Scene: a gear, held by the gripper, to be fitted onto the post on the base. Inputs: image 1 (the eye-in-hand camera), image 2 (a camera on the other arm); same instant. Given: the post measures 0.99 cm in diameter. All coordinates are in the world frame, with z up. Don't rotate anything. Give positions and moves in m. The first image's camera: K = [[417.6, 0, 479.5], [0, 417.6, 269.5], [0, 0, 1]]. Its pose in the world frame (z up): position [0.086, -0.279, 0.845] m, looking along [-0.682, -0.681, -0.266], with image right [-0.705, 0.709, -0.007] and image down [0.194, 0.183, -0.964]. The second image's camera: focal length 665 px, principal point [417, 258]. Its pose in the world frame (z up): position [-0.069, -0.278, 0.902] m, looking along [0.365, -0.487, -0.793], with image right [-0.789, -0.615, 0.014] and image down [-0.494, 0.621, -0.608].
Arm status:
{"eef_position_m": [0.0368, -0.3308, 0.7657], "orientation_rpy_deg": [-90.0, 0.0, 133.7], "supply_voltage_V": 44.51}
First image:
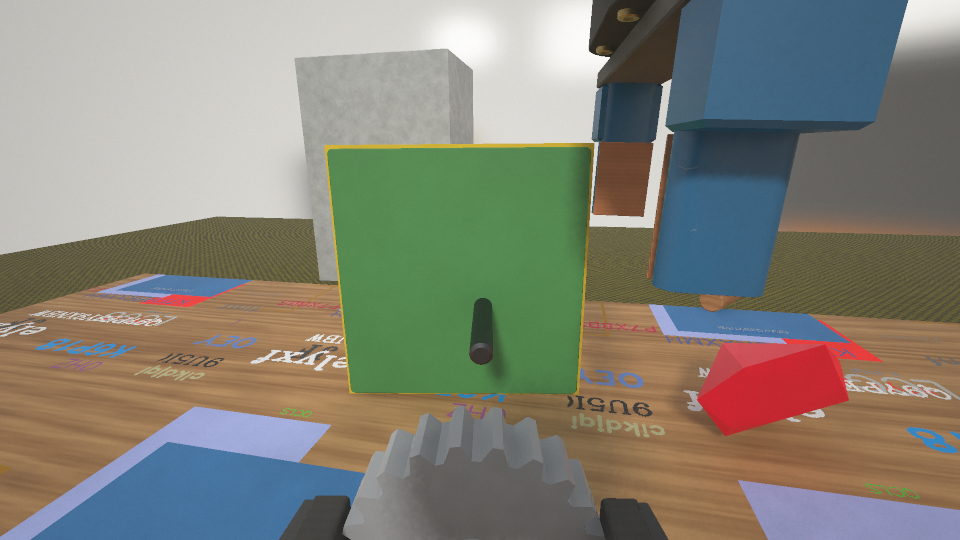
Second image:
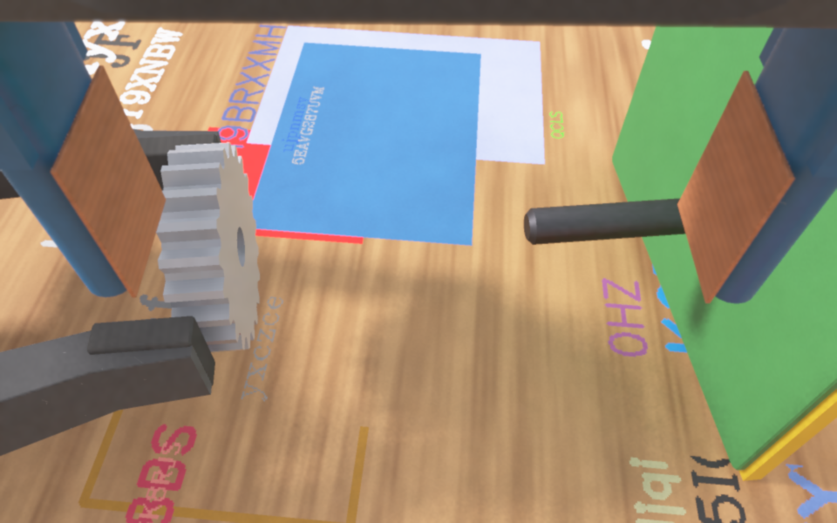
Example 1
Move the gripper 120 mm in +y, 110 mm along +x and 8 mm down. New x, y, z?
[0.1468, -0.2108, 0.7577]
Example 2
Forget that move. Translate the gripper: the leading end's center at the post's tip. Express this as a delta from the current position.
[-0.0545, -0.0520, 0.0001]
